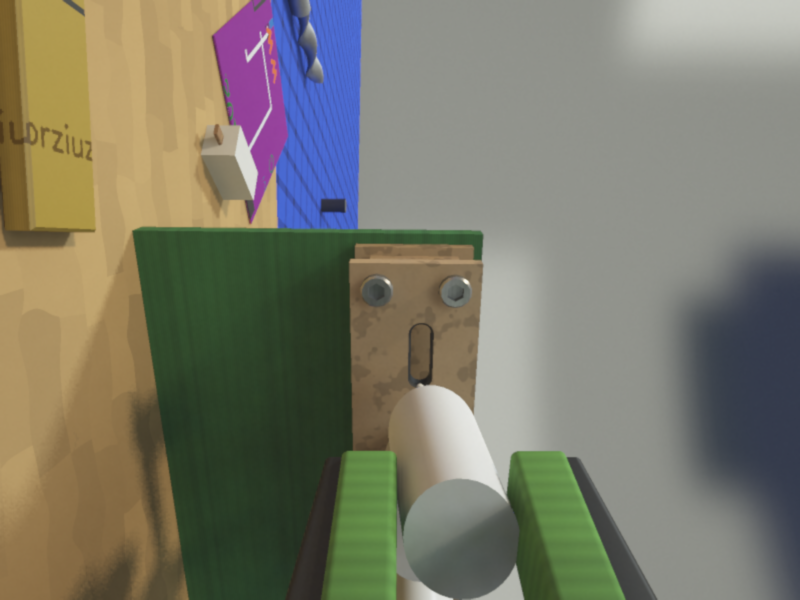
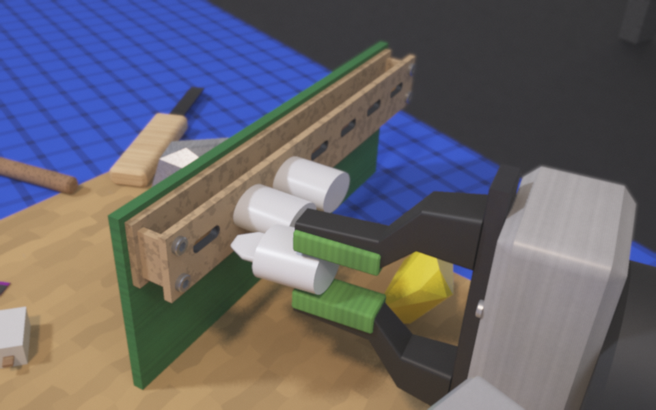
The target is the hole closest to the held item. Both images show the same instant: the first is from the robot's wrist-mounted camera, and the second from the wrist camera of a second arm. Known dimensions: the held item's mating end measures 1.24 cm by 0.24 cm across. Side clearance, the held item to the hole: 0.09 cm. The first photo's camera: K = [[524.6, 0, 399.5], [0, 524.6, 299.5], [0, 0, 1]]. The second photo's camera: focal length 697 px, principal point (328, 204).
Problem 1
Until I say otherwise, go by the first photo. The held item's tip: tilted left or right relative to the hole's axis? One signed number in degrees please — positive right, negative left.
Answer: -6
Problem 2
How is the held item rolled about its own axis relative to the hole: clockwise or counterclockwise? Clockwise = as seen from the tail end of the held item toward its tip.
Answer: counterclockwise
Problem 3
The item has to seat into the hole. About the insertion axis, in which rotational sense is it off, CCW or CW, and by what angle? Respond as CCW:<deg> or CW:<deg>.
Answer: CCW:15
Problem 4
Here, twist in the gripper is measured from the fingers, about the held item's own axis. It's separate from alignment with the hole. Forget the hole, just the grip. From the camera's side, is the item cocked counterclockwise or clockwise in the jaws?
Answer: counterclockwise
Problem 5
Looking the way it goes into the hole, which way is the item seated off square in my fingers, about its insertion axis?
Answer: Counterclockwise
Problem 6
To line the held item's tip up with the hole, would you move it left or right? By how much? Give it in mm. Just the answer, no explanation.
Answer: 0.4 mm right
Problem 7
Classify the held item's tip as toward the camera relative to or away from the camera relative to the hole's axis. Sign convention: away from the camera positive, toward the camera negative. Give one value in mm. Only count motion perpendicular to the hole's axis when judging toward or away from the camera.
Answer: 4.3
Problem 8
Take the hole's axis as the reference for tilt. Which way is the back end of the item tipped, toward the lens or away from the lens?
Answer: Away from the lens
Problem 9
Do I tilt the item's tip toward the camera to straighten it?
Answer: No.
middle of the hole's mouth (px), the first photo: (420, 356)
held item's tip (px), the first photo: (422, 395)
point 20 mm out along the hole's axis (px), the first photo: (425, 404)
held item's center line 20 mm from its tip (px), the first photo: (439, 458)
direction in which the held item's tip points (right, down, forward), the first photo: [-0.10, -0.35, 0.93]
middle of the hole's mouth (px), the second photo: (206, 239)
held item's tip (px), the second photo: (234, 241)
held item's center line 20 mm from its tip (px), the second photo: (283, 254)
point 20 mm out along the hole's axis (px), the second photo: (253, 258)
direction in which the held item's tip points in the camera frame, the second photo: [-0.88, -0.20, 0.42]
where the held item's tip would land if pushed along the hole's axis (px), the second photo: (214, 233)
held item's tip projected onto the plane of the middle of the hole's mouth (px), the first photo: (420, 374)
